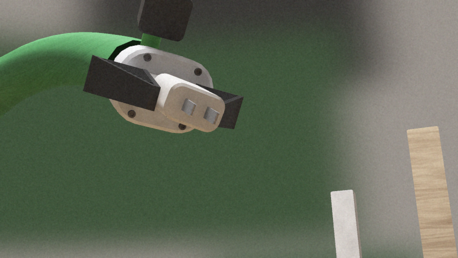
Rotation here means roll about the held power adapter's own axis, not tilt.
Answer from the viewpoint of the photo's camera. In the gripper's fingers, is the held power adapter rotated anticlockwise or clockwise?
Clockwise

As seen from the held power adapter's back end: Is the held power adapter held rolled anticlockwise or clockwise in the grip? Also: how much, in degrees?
Anticlockwise, 5°

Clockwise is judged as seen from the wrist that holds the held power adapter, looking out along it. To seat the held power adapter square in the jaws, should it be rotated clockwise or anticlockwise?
Clockwise
